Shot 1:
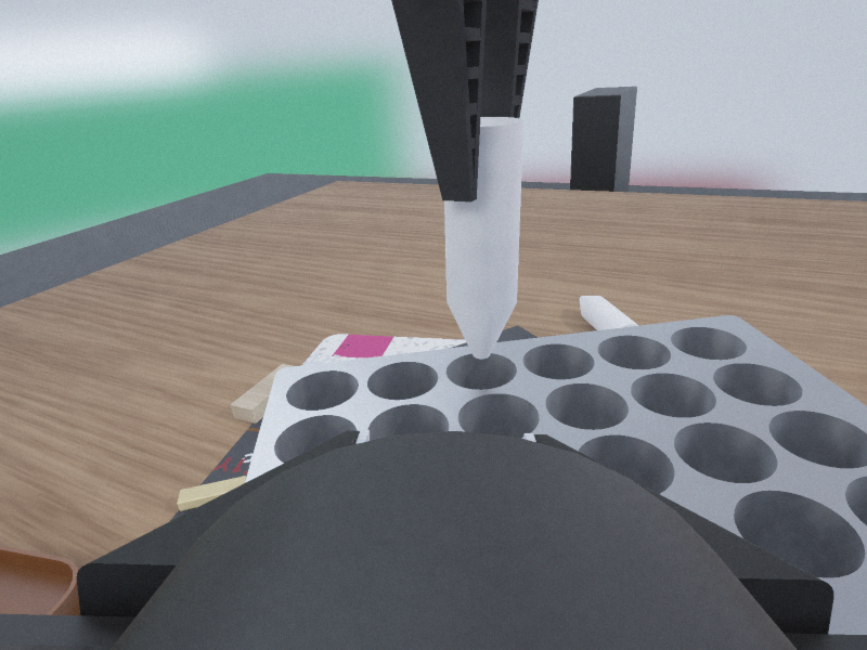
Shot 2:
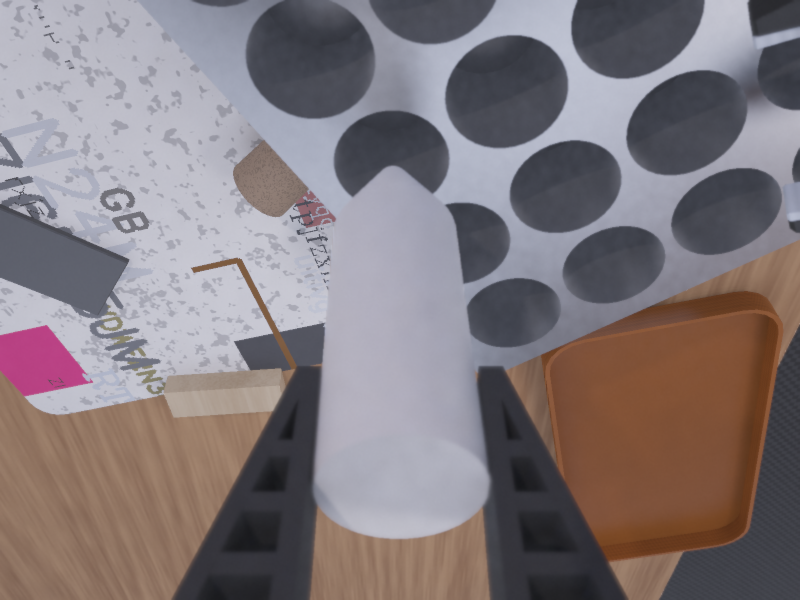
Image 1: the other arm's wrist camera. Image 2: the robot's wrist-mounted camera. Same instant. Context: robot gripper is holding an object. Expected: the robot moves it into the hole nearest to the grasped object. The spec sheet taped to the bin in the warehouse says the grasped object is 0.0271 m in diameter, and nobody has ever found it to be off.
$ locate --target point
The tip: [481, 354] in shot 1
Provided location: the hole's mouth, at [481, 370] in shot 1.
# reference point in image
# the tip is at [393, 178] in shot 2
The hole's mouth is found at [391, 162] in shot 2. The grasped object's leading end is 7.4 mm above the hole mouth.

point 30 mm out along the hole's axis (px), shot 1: [478, 304]
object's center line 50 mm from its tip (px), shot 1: [482, 236]
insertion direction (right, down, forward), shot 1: [0.07, 0.89, 0.45]
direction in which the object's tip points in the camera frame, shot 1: [0.03, 0.89, 0.45]
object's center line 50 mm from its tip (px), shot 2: [396, 316]
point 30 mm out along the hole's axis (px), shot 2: [395, 237]
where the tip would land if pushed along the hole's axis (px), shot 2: [392, 161]
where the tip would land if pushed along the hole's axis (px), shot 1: [481, 370]
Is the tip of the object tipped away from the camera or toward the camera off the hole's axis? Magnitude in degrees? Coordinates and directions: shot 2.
away, 2°
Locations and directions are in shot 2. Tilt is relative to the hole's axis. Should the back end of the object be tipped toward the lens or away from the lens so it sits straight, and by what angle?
Away from the lens, 2°
